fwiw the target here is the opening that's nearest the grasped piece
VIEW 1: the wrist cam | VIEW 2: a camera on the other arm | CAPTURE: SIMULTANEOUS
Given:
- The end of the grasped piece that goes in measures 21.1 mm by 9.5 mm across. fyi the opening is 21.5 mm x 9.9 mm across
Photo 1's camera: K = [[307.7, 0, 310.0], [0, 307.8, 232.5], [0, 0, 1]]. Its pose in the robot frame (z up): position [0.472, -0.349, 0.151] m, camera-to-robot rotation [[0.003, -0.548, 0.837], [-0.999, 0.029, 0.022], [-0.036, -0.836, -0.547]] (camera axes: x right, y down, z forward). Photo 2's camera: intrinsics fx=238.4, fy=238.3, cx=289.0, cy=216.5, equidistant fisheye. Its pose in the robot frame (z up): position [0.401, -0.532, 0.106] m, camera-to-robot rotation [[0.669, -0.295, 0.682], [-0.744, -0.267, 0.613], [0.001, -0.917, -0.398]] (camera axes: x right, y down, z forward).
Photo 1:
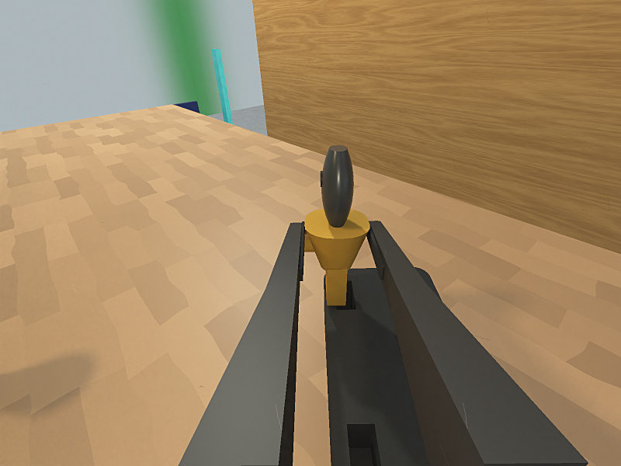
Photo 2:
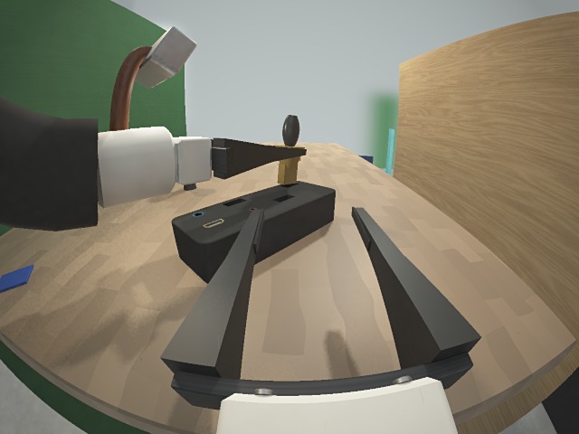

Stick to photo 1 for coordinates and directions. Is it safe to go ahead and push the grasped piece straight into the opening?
Not yet. Tilt the grasped piece's tail end 6 degrees nearer to the camera, pivoting on its tip. Shift the grasped piece 4.9 mm to the right. Then push it straight in.
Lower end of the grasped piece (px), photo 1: (335, 292)
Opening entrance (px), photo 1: (344, 294)
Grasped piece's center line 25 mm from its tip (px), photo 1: (335, 252)
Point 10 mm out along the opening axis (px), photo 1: (344, 280)
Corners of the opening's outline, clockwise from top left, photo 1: (333, 281), (351, 280), (356, 309), (336, 309)
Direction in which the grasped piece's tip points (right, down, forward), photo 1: [0.02, 0.89, 0.46]
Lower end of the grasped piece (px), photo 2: (286, 183)
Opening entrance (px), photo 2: (290, 185)
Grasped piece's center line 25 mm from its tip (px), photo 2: (288, 161)
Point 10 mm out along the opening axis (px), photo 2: (290, 176)
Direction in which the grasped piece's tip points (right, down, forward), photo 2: [-0.08, 0.94, 0.34]
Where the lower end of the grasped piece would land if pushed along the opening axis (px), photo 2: (286, 184)
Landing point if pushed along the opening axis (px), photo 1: (335, 294)
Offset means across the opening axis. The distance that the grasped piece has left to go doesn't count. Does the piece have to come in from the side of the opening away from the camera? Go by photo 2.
Yes
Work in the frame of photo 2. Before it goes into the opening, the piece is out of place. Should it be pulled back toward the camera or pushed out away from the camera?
Pulled back
